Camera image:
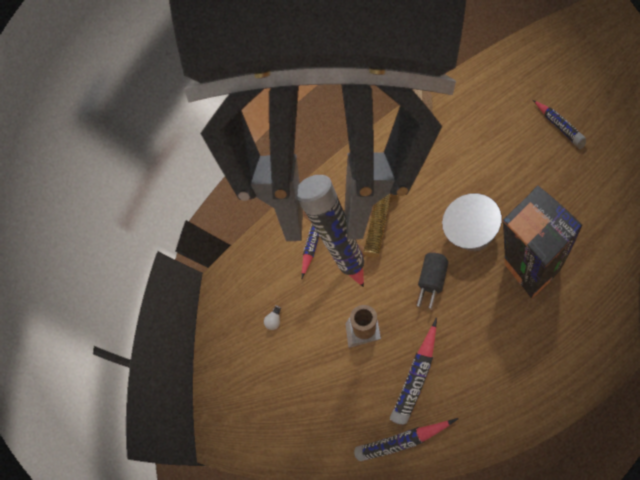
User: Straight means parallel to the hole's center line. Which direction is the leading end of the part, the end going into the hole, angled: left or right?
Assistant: right
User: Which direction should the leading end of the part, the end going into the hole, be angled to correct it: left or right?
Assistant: left
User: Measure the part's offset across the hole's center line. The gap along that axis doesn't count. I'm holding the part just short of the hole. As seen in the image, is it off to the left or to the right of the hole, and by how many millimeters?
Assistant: To the right, 2.4 mm
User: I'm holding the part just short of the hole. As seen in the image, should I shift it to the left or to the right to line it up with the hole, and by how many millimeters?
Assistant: To the left, 2.4 mm
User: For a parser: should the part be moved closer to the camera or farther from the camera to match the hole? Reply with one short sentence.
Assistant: It should be moved closer to the camera.
